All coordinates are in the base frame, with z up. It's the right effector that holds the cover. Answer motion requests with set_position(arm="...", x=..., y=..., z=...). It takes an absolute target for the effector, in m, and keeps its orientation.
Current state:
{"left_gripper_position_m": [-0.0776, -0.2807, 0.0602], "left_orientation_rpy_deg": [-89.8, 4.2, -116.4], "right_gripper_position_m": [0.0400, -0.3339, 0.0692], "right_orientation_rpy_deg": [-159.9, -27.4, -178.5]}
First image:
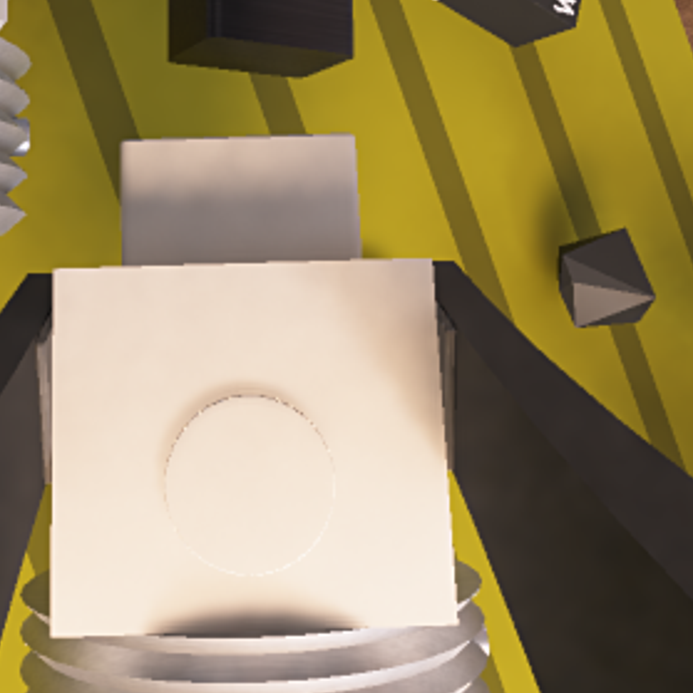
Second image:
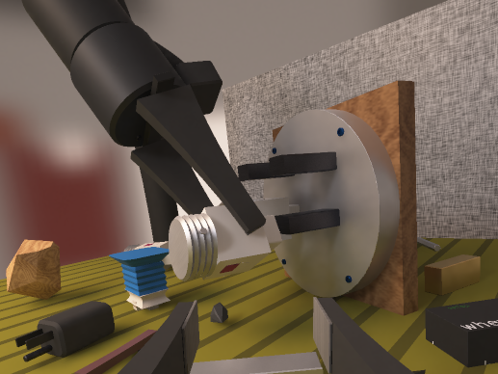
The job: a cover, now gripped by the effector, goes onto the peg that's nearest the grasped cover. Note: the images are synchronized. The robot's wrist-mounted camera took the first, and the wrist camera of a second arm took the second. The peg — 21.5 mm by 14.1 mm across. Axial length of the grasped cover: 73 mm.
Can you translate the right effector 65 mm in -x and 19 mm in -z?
set_position(arm="right", x=-0.0250, y=-0.3339, z=0.0502)
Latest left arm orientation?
[-89.8, 4.2, -116.4]
